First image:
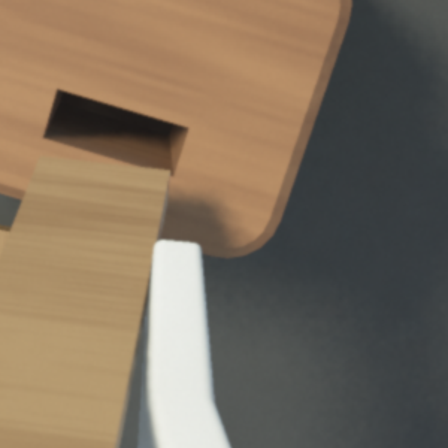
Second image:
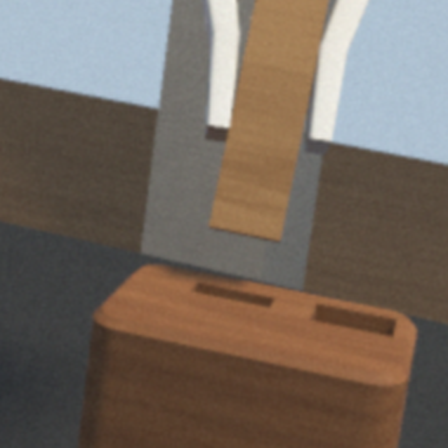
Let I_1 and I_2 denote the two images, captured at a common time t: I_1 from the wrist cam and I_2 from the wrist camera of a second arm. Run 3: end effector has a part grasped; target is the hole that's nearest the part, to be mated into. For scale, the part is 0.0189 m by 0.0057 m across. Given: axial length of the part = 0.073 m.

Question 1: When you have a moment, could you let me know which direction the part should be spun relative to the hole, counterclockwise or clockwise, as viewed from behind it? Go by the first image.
Clockwise

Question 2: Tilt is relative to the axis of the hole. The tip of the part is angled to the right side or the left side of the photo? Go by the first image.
It is angled to the right side.

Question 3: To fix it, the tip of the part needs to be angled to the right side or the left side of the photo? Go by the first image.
It needs to be angled to the left side.

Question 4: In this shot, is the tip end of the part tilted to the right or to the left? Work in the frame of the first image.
It's tilted to the right.

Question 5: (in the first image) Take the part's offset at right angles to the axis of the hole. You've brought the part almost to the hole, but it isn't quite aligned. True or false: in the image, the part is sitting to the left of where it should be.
True

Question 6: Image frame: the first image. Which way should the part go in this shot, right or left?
It should go right.

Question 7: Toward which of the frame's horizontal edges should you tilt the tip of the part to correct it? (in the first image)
Toward the bottom edge

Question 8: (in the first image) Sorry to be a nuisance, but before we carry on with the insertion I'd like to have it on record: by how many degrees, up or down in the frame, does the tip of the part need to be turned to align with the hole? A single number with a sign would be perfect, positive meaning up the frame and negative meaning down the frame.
-15°

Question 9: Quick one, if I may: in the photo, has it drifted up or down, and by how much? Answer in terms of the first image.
Down, 4.5 mm
